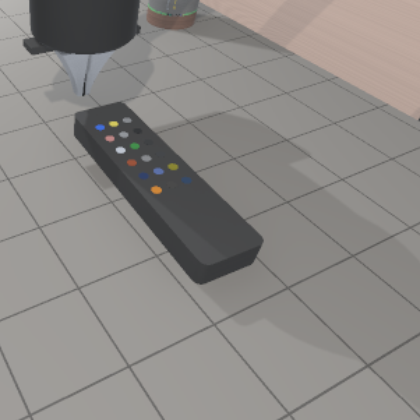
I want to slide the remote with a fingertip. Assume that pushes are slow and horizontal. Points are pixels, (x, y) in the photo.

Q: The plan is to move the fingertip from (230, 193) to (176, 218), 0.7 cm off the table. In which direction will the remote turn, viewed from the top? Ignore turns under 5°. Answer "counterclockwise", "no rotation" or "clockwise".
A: clockwise
